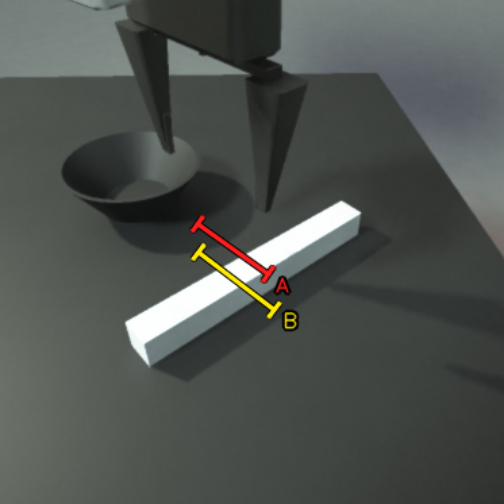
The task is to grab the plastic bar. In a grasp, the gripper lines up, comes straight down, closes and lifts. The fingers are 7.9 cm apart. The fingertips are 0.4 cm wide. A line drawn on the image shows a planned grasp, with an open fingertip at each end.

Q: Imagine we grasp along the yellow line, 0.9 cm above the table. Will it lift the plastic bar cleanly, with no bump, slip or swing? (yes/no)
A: yes
